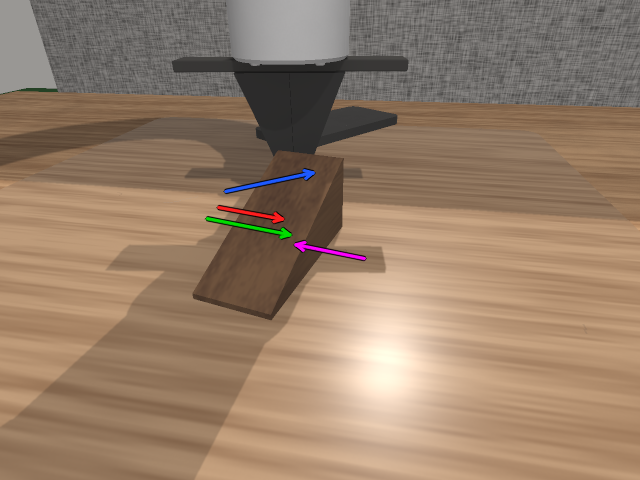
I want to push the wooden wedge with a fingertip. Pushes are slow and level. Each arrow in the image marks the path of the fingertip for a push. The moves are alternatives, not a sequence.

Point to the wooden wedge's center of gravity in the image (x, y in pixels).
[287, 222]

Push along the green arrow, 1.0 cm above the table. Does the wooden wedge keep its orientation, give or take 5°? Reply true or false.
false

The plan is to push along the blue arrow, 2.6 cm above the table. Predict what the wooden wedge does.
It slides, and turns clockwise by about 25° (seen from above).
